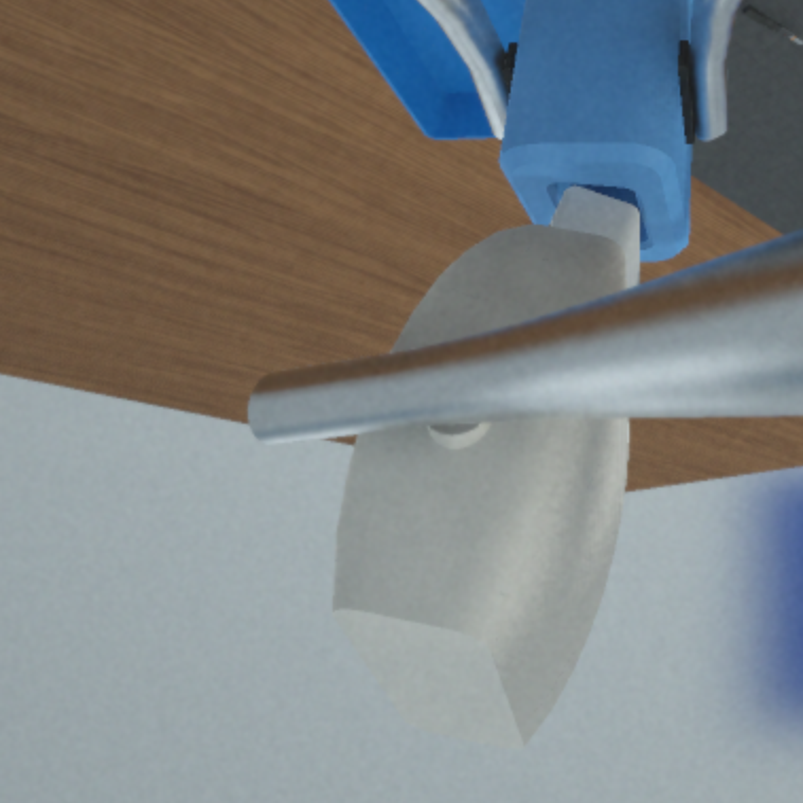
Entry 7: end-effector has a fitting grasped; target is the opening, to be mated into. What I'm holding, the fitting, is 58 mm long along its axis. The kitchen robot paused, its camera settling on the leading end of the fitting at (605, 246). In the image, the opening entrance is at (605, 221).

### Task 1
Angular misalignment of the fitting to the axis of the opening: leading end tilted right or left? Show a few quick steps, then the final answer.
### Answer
Leading end at (605, 246)
50 mm back along its center line: (473, 602)
If it were straight, that would be at (573, 634)
The difference has a component of 97.0 px left
At about 9.02 px/mm, that's 97.0 / 9.02 = 10.8 mm
Its tail end leans asin(10.8 / 50) = 12° that way, so its leading end points right
Final answer: right
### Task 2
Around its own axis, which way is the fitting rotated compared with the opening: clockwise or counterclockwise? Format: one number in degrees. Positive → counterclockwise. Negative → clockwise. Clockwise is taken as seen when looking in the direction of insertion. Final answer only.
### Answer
-4
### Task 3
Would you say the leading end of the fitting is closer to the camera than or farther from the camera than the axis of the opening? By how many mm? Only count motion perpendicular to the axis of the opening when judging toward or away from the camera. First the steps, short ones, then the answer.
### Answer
Leading end at (605, 246), opening at (605, 221)
Gap along the axis ≈ 5.9 mm
Pushed straight in, it lands at (608, 211)
Its miss has a component of 10.6 px closer to the camera
Scale that way ≈ 2.56 px/mm
Offset = 10.6 / 2.56 = 4.1 mm
Final answer: closer, 4.1 mm
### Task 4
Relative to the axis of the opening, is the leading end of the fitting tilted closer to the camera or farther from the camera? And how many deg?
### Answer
farther, 17°
